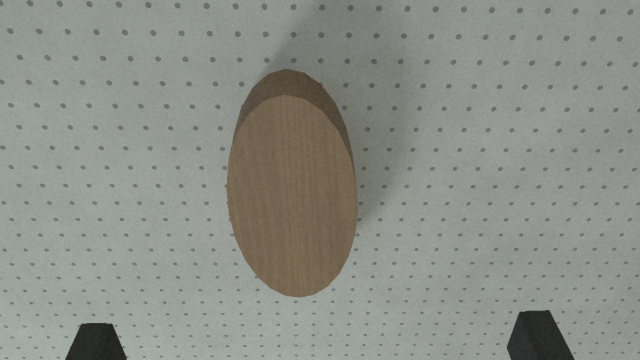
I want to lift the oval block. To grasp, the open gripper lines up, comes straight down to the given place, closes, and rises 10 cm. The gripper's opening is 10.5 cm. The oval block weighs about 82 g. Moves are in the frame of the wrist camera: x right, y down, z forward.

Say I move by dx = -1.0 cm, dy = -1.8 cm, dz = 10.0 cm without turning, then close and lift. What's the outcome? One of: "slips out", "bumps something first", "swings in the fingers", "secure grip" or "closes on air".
closes on air

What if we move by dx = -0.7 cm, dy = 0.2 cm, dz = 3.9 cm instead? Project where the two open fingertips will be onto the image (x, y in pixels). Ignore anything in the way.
[144, 310] and [449, 302]

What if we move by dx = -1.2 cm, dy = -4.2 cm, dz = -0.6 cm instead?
[63, 182] and [473, 172]

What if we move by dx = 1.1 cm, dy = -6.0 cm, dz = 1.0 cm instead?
[174, 118] and [538, 110]

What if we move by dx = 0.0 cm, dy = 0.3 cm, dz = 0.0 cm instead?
[120, 350] and [512, 338]

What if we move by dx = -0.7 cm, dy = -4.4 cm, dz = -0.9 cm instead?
[78, 175] and [498, 165]

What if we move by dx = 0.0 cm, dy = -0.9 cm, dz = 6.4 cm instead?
[183, 266] and [451, 259]

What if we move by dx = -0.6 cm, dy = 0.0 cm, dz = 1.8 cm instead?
[124, 321] and [470, 312]
